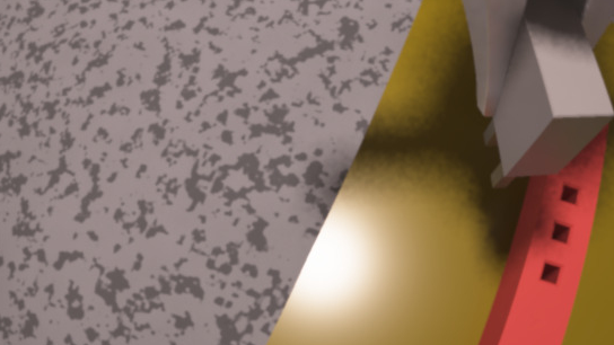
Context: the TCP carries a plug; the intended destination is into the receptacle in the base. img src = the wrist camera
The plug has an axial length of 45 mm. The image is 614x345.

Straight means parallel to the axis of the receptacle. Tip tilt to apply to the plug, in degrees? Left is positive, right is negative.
-4°
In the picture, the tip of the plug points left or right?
left
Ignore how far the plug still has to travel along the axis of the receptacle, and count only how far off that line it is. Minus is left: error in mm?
-20.6 mm
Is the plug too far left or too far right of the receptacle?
left
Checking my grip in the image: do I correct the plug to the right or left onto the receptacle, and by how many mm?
Right, 20.6 mm
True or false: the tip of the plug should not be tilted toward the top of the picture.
False
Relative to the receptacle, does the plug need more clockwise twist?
Yes.
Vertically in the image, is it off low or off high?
High
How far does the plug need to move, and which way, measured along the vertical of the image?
25.1 mm toward the bottom
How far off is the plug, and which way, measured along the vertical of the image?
25.1 mm toward the top
